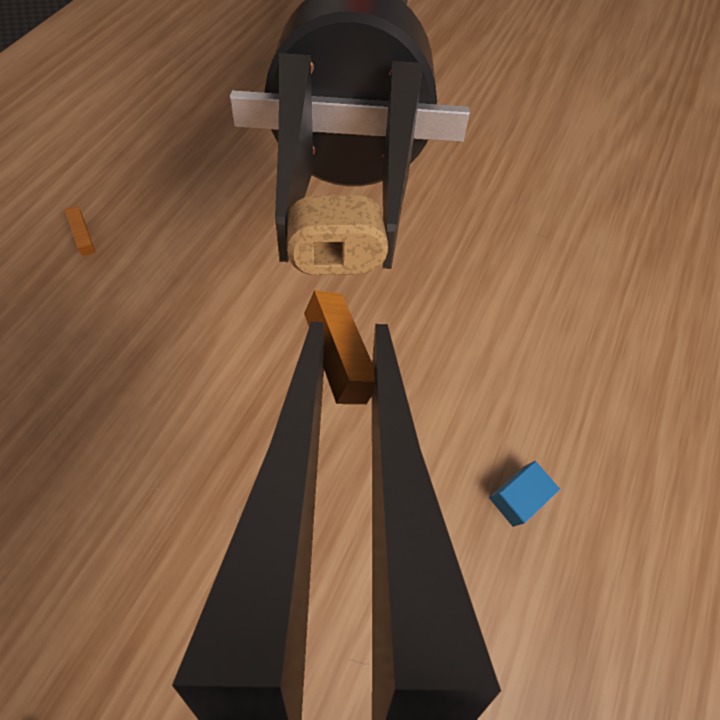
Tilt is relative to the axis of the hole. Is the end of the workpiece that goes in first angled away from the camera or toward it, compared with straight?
away
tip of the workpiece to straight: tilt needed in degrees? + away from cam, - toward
-2°
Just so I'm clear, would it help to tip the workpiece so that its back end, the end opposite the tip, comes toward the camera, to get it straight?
No
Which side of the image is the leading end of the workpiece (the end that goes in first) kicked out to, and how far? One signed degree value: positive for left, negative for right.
12°
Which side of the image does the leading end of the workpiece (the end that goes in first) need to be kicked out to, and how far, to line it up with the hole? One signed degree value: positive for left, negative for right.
-12°
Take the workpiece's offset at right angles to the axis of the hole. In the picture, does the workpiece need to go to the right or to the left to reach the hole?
It needs to go to the right.
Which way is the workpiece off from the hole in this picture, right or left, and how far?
Left, 2.6 mm
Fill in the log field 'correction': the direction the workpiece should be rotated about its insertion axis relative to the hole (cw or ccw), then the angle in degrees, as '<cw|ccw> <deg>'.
ccw 22
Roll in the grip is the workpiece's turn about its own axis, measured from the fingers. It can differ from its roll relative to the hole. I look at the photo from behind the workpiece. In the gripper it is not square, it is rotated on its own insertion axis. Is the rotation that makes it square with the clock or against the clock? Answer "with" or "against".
against
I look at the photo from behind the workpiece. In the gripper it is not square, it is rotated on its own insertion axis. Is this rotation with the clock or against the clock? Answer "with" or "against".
with
